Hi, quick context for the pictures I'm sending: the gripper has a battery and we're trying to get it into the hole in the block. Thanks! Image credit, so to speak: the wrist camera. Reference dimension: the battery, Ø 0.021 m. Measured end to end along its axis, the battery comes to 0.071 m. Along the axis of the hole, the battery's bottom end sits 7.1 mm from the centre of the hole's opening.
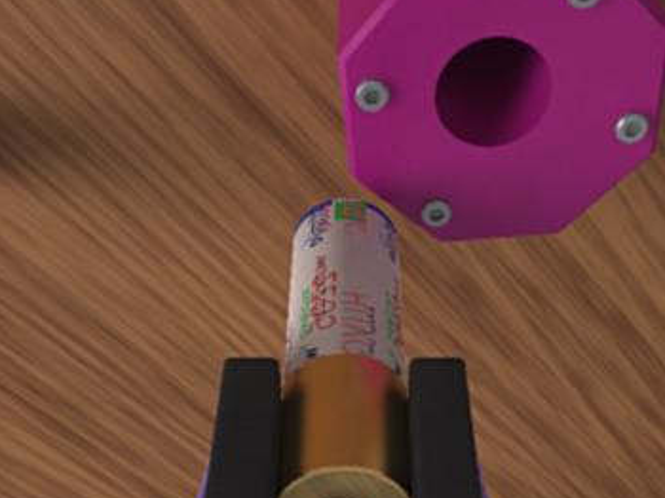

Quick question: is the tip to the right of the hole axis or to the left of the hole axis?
Left
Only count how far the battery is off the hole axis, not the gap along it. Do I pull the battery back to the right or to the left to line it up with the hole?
right
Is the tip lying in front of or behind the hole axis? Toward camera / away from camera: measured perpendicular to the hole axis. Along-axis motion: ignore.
Behind
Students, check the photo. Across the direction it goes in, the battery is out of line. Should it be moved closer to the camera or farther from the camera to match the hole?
Closer
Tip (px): (345, 241)
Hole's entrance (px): (493, 94)
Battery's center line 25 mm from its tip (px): (345, 321)
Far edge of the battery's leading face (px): (352, 282)
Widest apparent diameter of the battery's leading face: 103 px
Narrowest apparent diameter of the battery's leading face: 85 px
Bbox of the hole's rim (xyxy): [434, 36, 552, 146]
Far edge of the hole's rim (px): (494, 146)
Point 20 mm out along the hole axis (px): (505, 149)
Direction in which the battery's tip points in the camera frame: [0.00, -0.72, 0.69]
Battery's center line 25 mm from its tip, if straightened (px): (345, 321)
